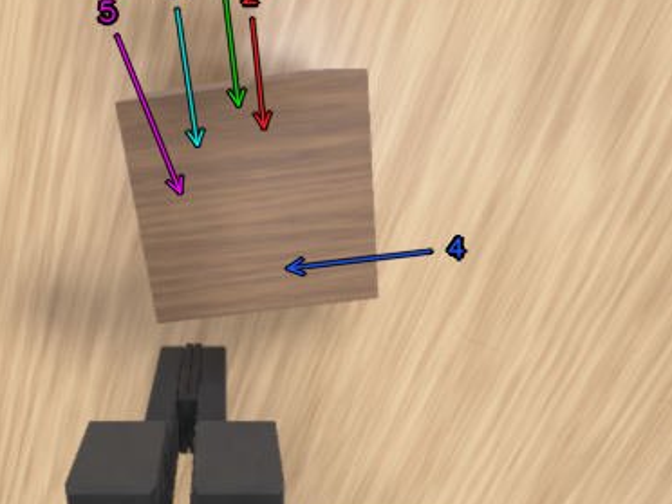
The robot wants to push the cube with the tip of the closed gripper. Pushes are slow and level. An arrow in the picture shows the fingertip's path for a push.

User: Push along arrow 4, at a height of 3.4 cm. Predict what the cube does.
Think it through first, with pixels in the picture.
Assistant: The push goes from [430, 251] to [288, 268].
In the picture, it goes mostly left.
The center of mass is at [247, 177]. Projected to the push's height, it's at [249, 183].
The push's line passes below the center of mass.
Pushing left, below the center of mass, turns it clockwise.
Answer: It slides, and turns clockwise by about 30° (seen from above).
